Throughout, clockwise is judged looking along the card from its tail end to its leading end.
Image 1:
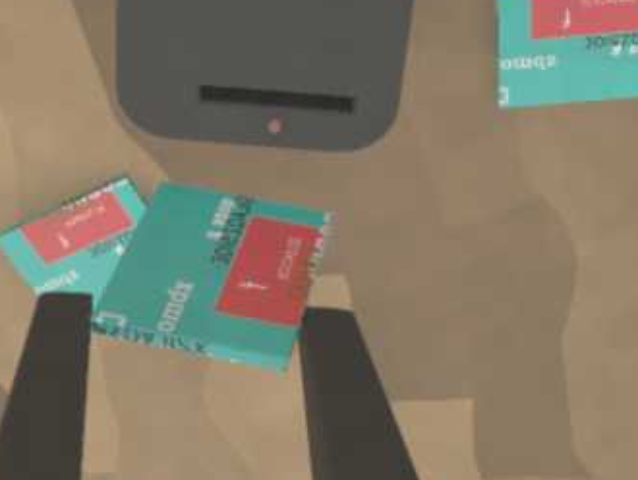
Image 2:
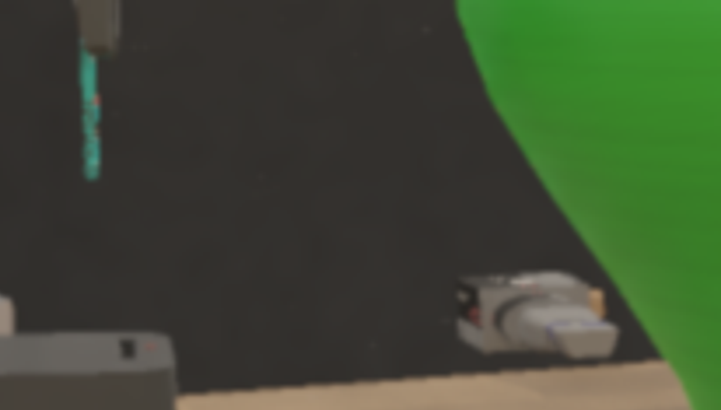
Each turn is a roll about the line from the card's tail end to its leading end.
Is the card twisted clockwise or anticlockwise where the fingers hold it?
anticlockwise
